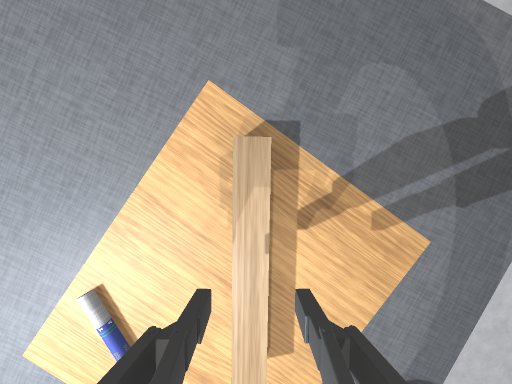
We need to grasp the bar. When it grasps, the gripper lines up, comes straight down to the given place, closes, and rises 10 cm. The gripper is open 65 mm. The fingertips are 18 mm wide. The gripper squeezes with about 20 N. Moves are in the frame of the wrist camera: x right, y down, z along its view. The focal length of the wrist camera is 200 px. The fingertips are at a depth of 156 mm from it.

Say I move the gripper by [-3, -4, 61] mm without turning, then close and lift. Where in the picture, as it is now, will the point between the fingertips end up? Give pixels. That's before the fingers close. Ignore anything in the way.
[250, 265]

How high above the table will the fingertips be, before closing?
20 mm

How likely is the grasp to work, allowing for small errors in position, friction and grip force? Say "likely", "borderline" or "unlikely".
likely

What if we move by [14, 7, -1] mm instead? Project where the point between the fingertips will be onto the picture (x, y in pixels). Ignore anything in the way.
[271, 309]
